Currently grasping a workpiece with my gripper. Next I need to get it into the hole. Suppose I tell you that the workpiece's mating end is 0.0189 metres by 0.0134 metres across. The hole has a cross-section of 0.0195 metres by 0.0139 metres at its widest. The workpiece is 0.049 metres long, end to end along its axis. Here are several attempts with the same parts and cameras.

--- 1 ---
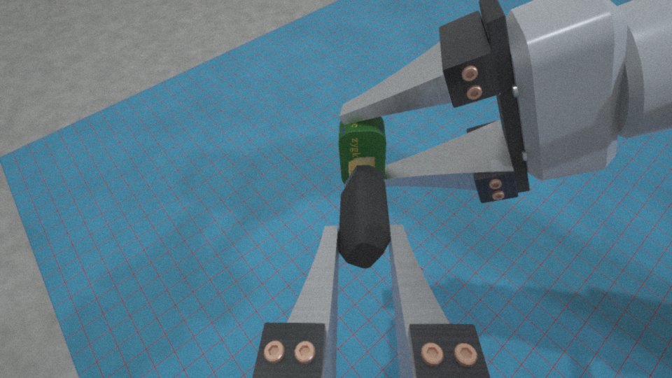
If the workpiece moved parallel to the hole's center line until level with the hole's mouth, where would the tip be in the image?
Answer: [361, 167]
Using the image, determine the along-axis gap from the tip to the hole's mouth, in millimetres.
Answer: 8.8

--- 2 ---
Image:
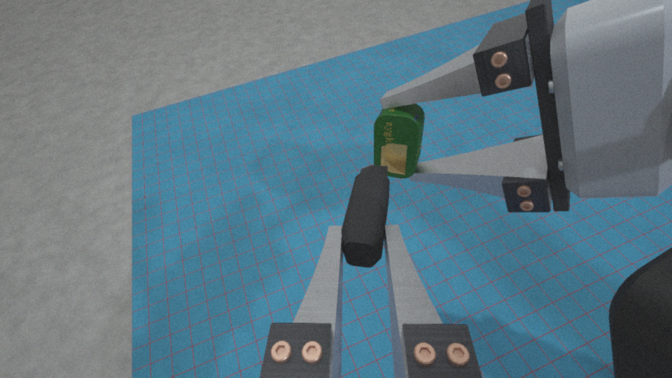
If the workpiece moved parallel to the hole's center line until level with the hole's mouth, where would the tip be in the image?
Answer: [384, 157]
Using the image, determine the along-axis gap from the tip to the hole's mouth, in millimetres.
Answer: 21.1

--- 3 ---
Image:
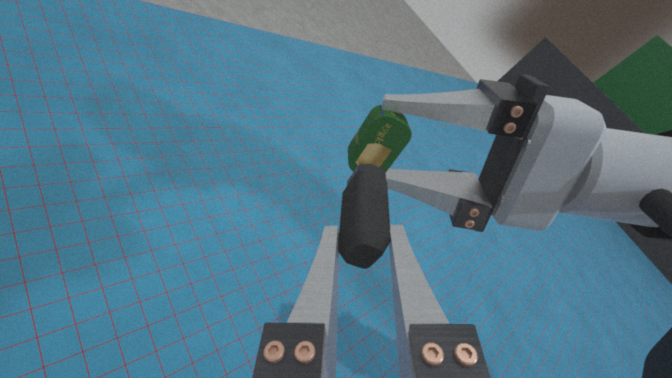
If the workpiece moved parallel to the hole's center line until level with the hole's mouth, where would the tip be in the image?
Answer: [361, 155]
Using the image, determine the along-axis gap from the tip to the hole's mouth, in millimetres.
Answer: 22.4

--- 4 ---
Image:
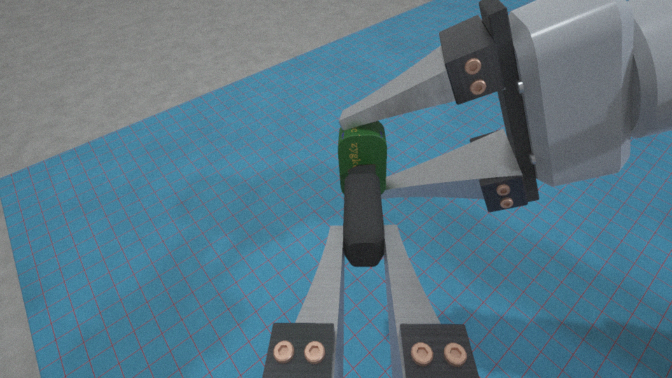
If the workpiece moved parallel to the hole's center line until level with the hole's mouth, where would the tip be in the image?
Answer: [361, 179]
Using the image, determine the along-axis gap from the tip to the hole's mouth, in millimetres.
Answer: 0.2

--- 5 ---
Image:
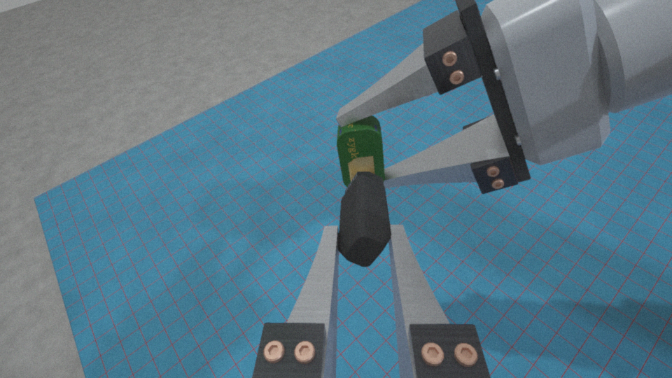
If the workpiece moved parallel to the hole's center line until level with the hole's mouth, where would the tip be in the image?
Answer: [361, 171]
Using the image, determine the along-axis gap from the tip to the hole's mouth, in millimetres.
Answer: 12.7

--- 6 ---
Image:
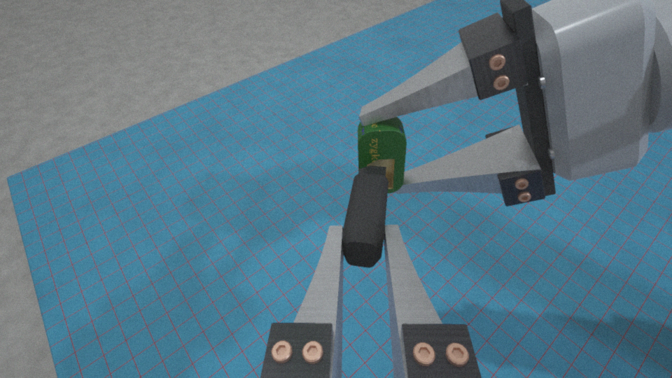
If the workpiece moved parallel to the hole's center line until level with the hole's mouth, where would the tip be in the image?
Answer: [371, 174]
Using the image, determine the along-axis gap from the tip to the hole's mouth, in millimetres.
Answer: 5.1

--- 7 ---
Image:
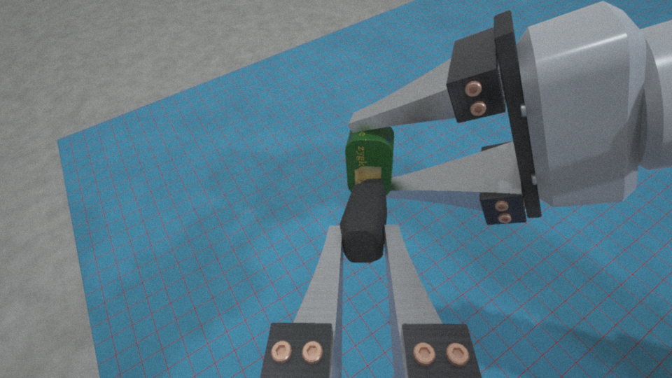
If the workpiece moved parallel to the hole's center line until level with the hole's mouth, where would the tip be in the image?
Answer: [372, 186]
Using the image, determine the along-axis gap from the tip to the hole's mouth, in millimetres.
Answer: 7.0

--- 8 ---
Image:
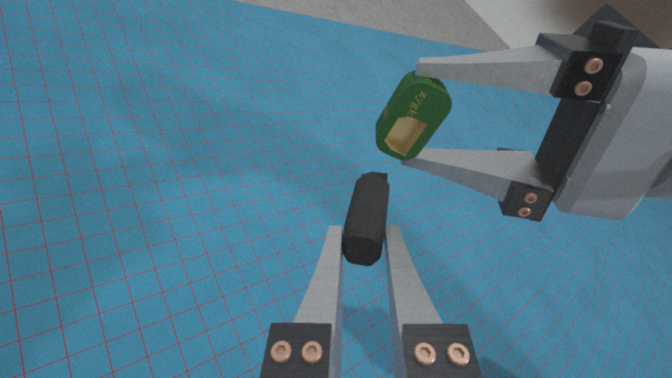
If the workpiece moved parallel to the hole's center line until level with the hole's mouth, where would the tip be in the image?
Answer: [372, 178]
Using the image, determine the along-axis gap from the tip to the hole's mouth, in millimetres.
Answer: 7.4
